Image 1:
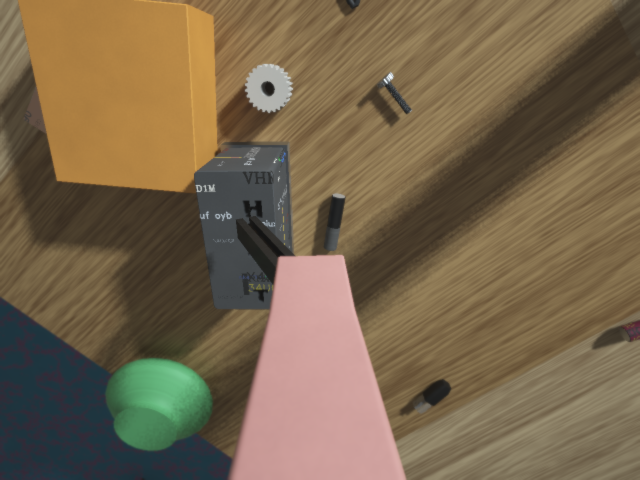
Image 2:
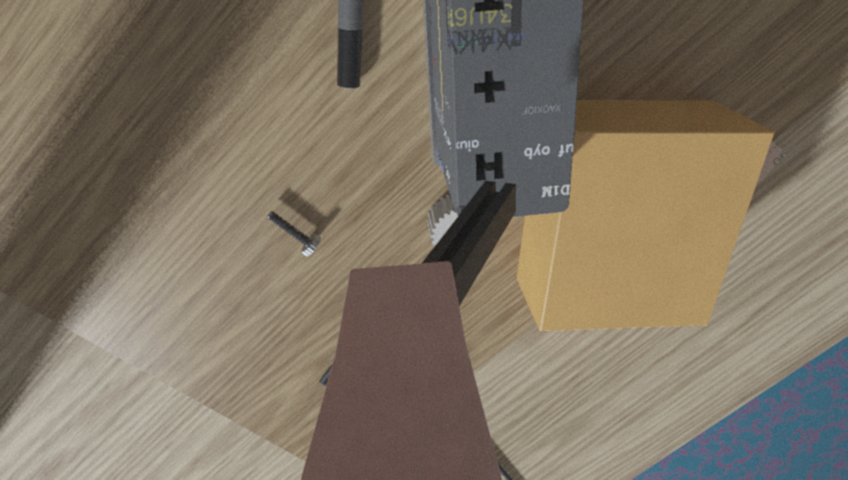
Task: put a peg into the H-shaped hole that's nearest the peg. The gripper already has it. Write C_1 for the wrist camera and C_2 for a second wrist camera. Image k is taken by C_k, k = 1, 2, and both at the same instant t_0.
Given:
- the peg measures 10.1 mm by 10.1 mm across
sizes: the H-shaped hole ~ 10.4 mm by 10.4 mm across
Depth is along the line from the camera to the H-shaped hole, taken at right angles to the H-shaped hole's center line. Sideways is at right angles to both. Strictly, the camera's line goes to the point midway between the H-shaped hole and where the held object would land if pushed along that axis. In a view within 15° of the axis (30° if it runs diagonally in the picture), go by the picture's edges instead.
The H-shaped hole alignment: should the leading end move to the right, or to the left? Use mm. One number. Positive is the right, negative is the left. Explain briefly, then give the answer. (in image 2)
Leading end at (500, 196), H-shaped hole at (490, 166)
Gap along the axis ≈ 25.0 mm
Pushed straight in, it lands at (485, 166)
Its miss has a component of 4.3 px to the left
Scale that way ≈ 2.83 px/mm
Offset = 4.3 / 2.83 = 1.5 mm
Answer: 1.5

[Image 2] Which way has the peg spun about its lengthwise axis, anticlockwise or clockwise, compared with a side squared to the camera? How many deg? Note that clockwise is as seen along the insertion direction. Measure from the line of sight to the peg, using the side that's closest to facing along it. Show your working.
Across its leading end, its midline runs from (485, 194) to (516, 198)
Square to the camera, that would run from (487, 187) to (513, 205)
So it's rolled about 30° anticlockwise
Answer: 30° anticlockwise
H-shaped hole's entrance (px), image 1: (252, 209)
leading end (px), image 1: (246, 227)
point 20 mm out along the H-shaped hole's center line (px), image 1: (245, 223)
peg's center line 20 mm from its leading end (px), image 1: (260, 242)
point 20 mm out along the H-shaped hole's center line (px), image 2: (502, 189)
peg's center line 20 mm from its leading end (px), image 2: (481, 224)
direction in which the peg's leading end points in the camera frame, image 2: [0.39, -0.47, 0.79]
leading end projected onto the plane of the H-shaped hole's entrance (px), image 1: (255, 209)
